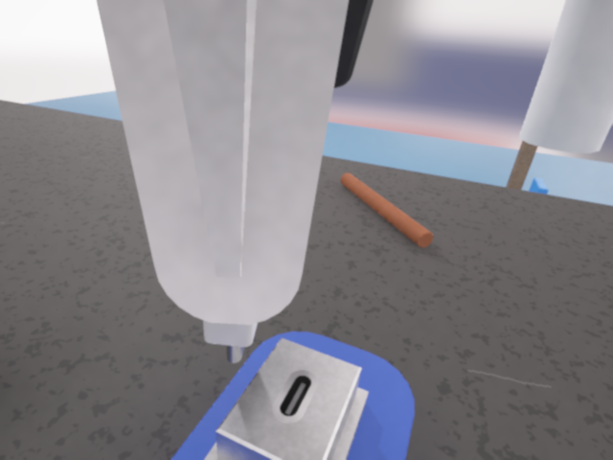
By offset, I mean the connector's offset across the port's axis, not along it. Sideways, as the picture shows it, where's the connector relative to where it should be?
Too far left
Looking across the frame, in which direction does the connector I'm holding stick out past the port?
To the left.
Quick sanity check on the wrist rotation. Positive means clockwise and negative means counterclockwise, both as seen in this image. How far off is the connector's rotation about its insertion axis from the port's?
-20°
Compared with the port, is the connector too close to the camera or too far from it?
Too far
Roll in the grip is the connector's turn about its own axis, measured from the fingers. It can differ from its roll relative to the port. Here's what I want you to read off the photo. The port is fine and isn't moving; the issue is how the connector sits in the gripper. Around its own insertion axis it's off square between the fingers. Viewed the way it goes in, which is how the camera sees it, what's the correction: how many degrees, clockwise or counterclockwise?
5 degrees counterclockwise
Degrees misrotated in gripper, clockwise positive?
+5°
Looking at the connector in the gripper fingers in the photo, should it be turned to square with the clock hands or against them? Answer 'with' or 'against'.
against
